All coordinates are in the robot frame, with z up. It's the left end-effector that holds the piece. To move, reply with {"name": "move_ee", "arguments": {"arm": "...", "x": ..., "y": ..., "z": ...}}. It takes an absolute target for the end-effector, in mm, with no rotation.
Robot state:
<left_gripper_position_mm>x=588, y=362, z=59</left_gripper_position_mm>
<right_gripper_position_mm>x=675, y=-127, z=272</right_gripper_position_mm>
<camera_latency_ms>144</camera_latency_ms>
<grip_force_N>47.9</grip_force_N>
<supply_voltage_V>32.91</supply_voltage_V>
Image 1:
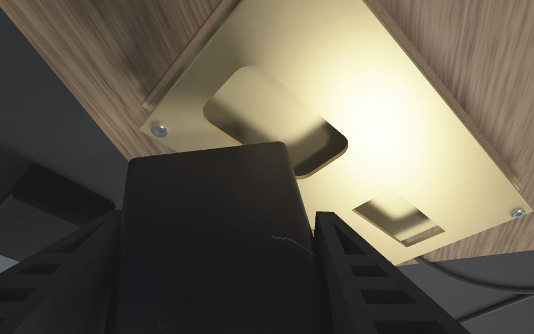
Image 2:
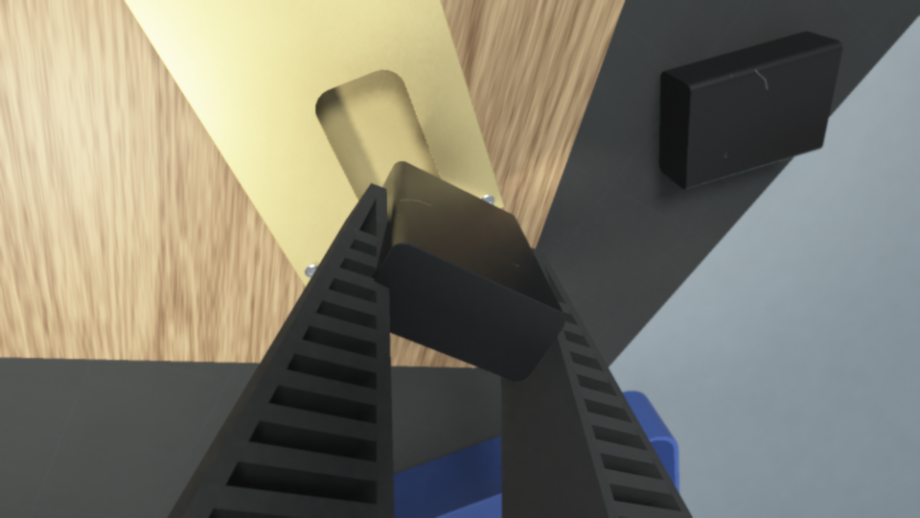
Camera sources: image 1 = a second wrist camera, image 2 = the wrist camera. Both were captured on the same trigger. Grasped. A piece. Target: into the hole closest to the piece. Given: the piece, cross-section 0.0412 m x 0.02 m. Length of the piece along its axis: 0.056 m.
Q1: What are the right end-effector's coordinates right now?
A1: x=675, y=-127, z=272
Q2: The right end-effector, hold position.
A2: {"name": "move_ee", "arguments": {"arm": "right", "x": 675, "y": -127, "z": 272}}
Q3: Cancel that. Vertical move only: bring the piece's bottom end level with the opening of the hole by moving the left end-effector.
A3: {"name": "move_ee", "arguments": {"arm": "left", "x": 588, "y": 362, "z": 37}}
